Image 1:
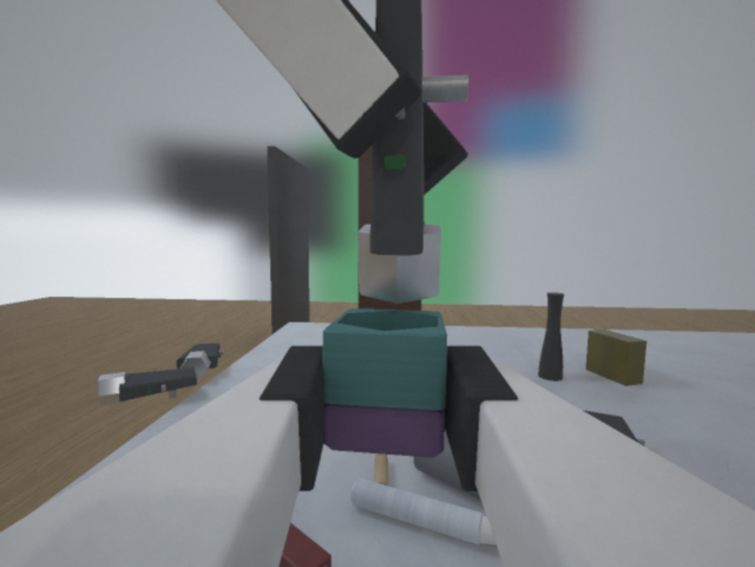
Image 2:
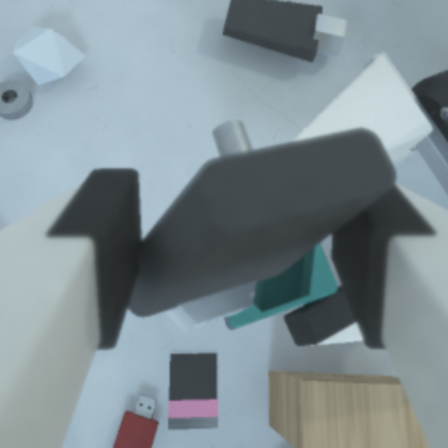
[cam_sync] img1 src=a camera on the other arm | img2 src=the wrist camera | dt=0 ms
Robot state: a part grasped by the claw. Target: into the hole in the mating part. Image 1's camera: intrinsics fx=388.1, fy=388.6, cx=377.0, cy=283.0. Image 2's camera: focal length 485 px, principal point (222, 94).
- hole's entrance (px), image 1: (389, 319)
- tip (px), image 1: (400, 289)
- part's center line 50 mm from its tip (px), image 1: (401, 84)
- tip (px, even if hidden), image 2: (194, 277)
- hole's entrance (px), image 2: (270, 259)
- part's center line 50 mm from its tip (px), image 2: (261, 214)
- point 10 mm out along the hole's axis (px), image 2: (276, 252)
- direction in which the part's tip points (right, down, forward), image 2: [-0.24, 0.50, 0.83]
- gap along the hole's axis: 5 mm
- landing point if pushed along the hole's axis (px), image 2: (194, 279)
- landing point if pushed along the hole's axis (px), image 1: (399, 306)
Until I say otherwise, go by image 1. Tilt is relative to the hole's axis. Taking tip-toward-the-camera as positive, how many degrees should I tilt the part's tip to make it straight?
12 degrees
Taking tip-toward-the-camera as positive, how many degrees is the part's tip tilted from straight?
-12 degrees
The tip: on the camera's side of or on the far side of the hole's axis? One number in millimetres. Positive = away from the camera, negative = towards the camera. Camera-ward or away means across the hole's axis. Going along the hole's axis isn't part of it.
19
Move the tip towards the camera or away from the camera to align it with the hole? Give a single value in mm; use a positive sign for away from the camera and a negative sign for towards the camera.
-19
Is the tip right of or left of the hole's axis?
right
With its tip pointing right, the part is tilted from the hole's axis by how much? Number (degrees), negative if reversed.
1
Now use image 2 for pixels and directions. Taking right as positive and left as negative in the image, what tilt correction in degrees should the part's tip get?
11°
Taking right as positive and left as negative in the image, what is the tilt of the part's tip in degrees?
-11°
